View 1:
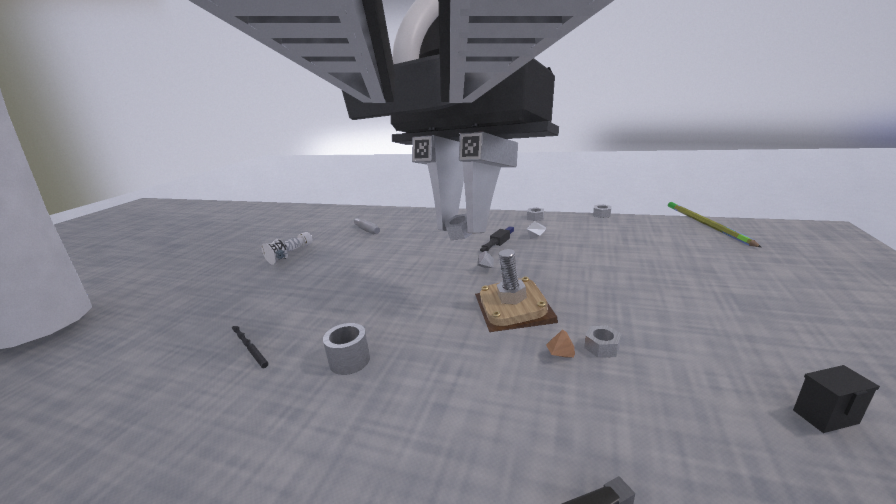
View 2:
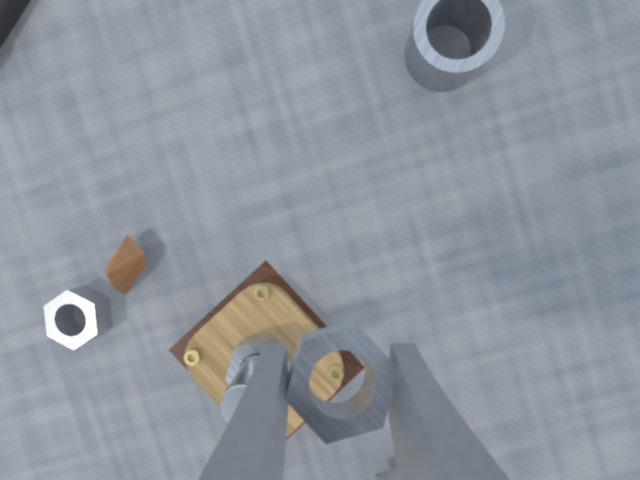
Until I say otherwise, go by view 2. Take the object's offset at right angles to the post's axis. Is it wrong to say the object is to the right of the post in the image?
No

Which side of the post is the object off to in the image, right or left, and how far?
Right, 19.5 mm

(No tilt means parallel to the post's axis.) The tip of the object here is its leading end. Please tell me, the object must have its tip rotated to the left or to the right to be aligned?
To the right.

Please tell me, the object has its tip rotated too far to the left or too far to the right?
Too far to the left.

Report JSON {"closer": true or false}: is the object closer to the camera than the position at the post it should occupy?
{"closer": true}

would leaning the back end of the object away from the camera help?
yes

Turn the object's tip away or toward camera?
toward
